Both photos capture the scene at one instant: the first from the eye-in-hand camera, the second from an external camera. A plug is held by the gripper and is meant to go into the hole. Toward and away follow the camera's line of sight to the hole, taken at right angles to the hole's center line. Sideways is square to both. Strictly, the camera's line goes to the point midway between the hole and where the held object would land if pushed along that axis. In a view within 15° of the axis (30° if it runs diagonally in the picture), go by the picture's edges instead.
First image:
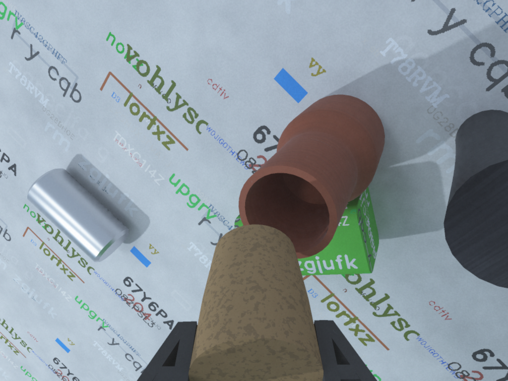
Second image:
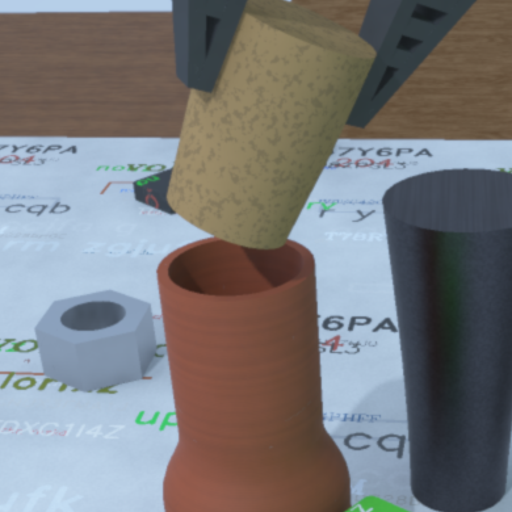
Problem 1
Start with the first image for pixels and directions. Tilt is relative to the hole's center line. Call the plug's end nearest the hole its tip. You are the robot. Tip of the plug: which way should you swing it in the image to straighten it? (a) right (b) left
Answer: a
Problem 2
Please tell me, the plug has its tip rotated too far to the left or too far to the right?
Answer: Too far to the left.
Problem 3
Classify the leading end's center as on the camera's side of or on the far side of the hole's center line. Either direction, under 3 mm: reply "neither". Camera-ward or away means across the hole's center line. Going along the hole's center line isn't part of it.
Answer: far side
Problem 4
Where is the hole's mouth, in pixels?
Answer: [285, 214]
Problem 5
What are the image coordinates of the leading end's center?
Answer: [254, 255]
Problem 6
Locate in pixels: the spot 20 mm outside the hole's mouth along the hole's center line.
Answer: [262, 247]
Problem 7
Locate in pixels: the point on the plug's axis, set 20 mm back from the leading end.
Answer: [255, 312]
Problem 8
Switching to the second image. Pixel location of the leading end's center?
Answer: [227, 217]
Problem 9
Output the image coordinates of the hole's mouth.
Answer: [235, 265]
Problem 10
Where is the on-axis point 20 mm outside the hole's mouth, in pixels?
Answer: [226, 167]
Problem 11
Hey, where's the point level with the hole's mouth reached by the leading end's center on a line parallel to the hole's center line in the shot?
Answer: [233, 285]
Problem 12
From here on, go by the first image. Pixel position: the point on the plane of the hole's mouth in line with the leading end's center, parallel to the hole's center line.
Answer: [271, 233]
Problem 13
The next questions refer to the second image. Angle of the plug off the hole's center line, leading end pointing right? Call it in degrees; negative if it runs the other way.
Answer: -24
